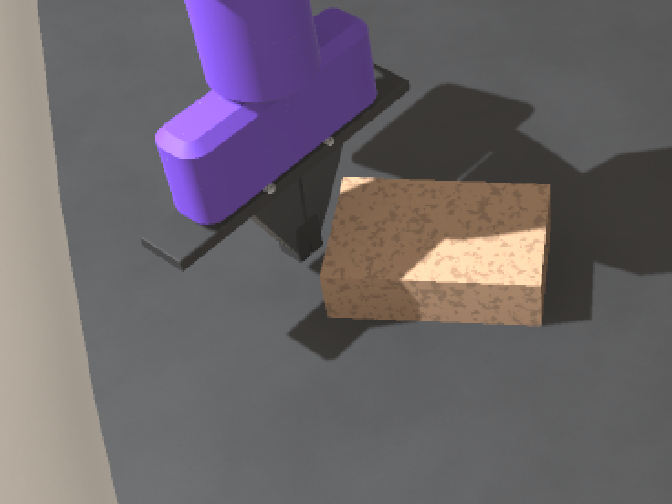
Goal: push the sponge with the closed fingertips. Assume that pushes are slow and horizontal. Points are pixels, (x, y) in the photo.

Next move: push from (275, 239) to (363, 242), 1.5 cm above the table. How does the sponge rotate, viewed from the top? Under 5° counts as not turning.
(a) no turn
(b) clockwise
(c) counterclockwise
a
